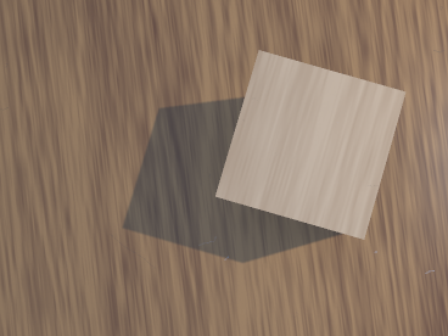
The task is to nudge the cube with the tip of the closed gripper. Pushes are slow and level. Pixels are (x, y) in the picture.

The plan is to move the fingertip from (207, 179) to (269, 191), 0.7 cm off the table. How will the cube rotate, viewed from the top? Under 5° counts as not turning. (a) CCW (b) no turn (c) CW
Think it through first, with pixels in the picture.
In the picture, it goes mostly right.
The center of mass is at (311, 154). Projected to the push's height, it's at (311, 160).
The push's line passes below the center of mass.
Pushing right, below the center of mass, turns it counterclockwise.
Answer: a
